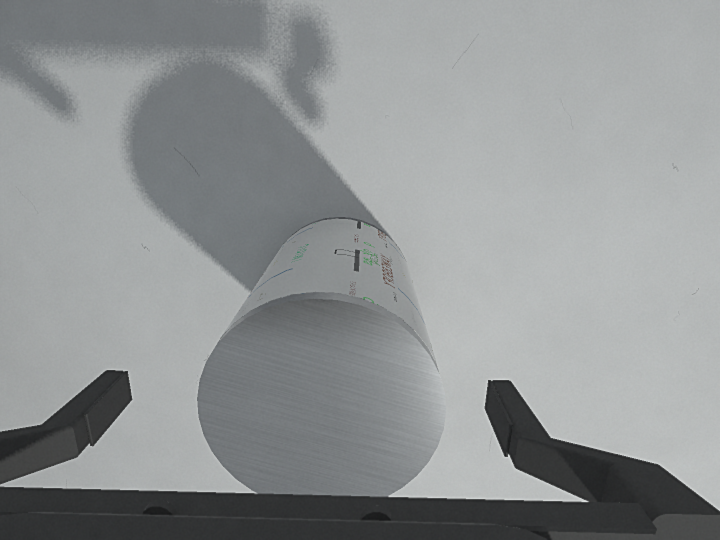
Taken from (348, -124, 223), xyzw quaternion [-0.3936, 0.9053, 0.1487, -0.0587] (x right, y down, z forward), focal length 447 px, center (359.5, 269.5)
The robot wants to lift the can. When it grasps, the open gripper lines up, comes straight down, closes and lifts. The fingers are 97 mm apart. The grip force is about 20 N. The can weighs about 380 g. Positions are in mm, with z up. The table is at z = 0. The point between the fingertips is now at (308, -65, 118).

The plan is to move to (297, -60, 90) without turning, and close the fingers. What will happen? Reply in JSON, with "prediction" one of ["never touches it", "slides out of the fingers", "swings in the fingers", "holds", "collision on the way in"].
{"prediction": "holds"}

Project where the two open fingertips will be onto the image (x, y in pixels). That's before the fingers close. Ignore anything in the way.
(187, 370) and (473, 377)
